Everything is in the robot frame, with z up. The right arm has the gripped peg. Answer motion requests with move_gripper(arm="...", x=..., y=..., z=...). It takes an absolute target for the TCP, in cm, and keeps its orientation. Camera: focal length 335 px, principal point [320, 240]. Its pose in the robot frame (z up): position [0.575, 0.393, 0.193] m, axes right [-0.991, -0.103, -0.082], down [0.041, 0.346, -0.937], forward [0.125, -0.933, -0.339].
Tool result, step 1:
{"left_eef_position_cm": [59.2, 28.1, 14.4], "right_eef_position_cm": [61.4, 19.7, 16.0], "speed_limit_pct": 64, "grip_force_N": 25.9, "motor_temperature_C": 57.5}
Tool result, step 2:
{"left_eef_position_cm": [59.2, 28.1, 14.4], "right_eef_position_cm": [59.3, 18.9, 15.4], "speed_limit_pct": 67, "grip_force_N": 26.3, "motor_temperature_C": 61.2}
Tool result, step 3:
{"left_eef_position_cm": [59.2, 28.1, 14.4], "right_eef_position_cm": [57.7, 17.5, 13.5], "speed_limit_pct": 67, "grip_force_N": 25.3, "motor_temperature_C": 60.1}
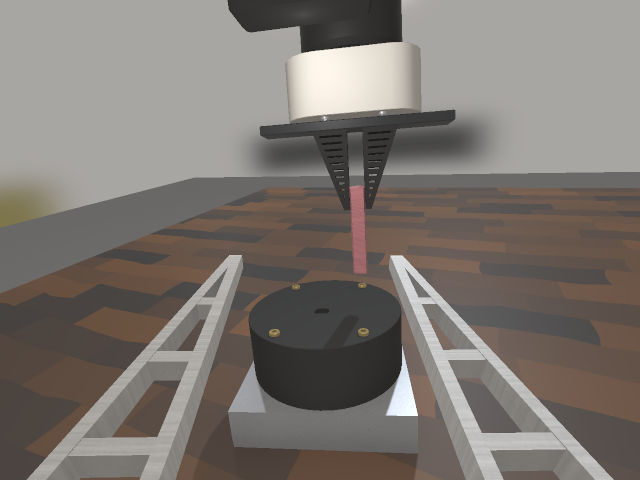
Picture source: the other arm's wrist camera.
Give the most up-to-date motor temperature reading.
60.1 C
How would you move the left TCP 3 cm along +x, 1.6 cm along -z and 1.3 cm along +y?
move_gripper(arm="left", x=62.2, y=29.4, z=12.8)
